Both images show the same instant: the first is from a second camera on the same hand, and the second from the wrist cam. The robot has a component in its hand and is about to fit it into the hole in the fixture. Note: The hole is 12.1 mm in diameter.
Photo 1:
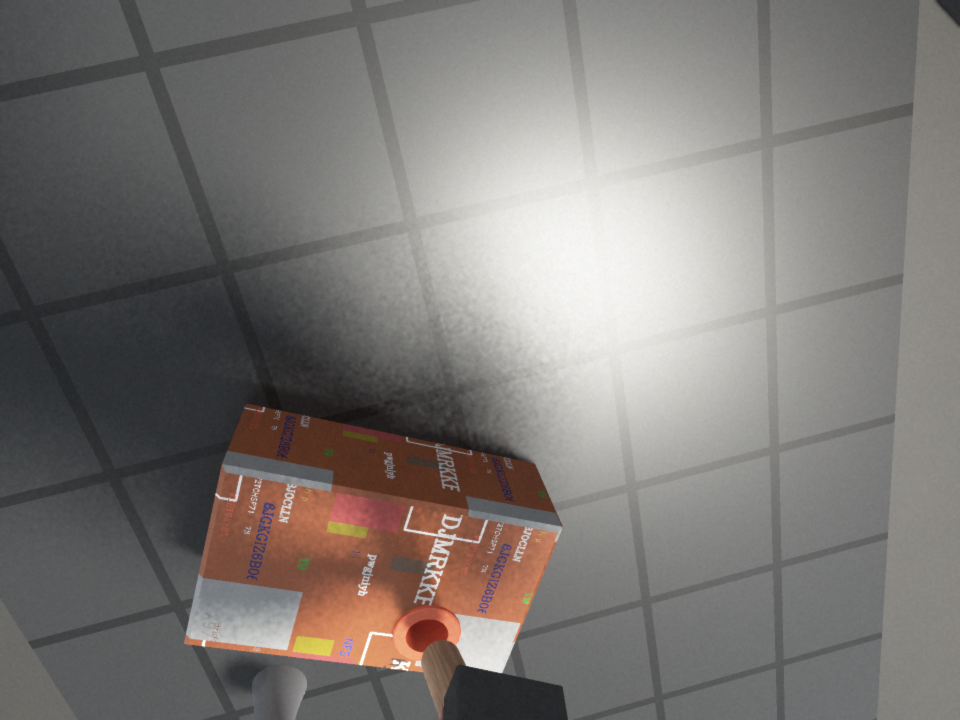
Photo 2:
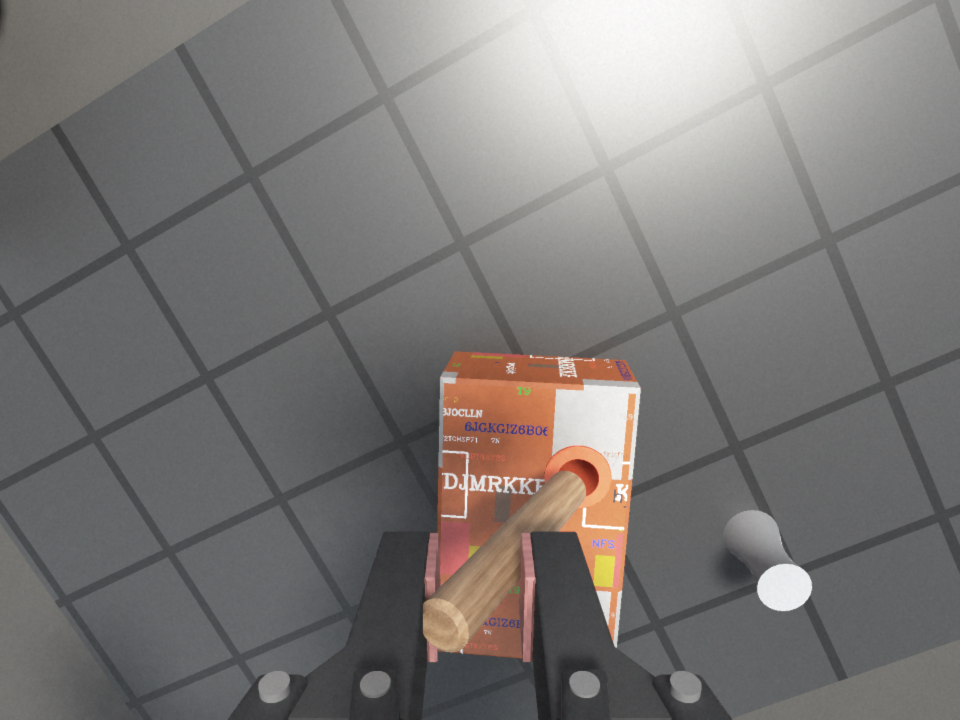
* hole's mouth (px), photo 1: [427, 636]
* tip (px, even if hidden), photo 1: [439, 657]
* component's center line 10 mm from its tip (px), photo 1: [447, 675]
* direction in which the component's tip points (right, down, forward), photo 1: [-0.25, -0.01, 0.97]
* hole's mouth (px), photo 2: [578, 478]
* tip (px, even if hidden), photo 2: [568, 487]
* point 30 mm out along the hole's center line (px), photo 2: [584, 527]
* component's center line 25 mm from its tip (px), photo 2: [534, 525]
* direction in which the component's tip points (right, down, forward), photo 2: [0.45, -0.20, 0.87]
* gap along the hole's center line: 10.7 mm
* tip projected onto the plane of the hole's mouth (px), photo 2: [567, 472]
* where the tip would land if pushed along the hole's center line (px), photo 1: [436, 628]
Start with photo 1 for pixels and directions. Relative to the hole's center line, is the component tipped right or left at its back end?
right
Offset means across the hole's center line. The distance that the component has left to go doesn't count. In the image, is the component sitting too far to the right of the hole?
Yes
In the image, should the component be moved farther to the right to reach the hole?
No
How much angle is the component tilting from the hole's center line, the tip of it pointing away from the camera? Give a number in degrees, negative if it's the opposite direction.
20
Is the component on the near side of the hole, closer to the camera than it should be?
Yes
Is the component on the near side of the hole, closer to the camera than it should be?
Yes
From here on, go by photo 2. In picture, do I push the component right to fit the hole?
Yes
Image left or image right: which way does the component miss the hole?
Image left
